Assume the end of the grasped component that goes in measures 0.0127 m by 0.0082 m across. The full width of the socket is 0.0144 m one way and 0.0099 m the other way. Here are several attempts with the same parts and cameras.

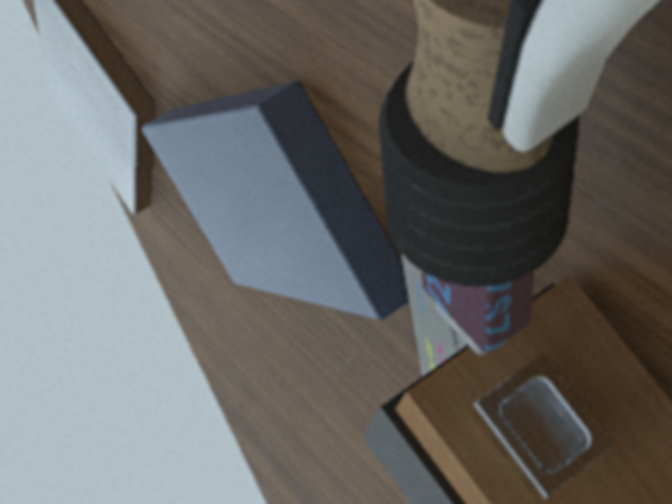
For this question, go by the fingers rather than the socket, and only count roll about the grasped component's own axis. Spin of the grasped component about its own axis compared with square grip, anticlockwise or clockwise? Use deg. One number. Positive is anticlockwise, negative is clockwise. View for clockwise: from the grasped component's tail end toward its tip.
0

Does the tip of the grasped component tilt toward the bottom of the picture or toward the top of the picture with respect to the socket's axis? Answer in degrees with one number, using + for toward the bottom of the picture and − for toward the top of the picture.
14
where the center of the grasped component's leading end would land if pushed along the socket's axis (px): [465, 335]
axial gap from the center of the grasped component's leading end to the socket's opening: 9.4 mm

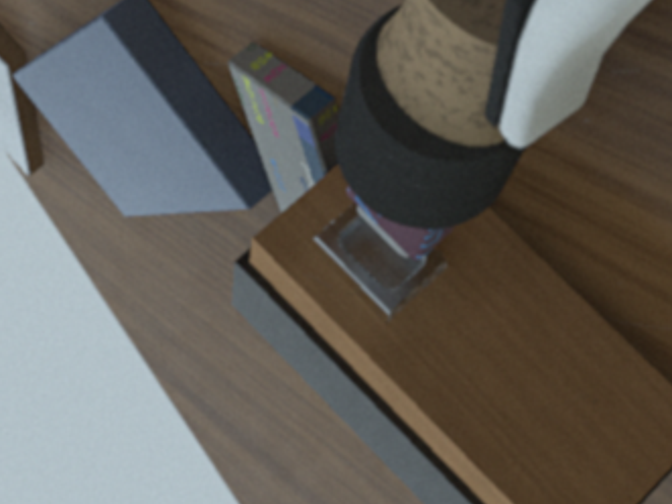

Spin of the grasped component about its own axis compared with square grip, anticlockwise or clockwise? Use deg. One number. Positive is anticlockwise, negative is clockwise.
8

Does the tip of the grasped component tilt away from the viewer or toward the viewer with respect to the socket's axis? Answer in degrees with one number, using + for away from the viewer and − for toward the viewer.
0
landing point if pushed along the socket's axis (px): [384, 250]
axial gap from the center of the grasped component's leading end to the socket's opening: 15.7 mm

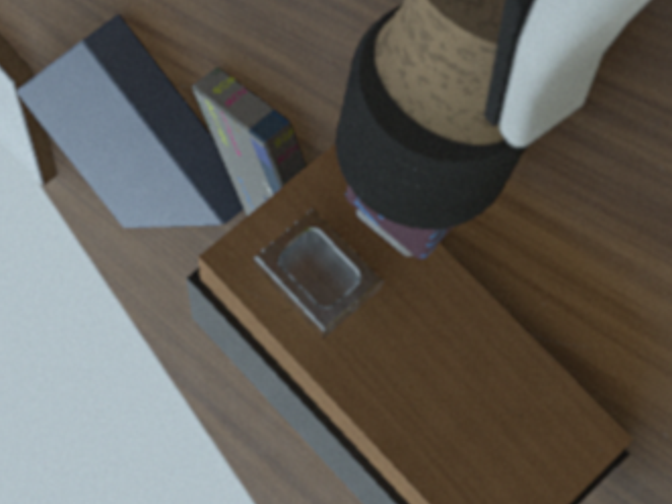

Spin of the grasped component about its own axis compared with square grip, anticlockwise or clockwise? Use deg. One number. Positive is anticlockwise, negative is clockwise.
13
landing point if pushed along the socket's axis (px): [381, 275]
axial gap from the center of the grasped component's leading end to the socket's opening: 30.2 mm

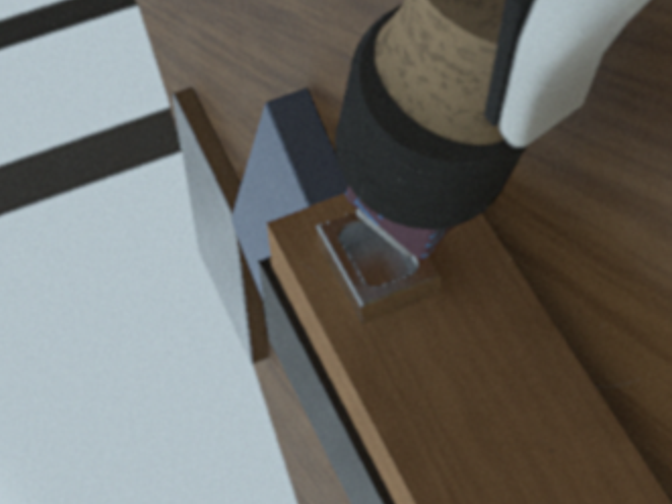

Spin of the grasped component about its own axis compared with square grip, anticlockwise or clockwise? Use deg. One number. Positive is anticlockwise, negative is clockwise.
13

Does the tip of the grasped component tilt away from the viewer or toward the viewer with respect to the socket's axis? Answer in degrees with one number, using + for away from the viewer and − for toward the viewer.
17
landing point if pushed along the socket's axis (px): [396, 263]
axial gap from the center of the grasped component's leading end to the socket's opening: 12.7 mm

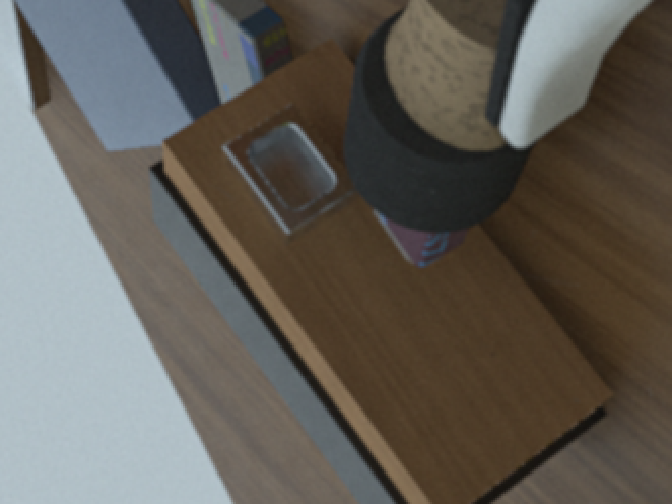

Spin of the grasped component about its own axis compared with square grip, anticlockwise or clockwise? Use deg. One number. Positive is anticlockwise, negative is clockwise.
-3

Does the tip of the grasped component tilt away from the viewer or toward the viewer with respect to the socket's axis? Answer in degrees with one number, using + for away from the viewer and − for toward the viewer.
0
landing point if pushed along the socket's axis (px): [407, 232]
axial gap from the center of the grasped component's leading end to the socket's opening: 2.9 mm
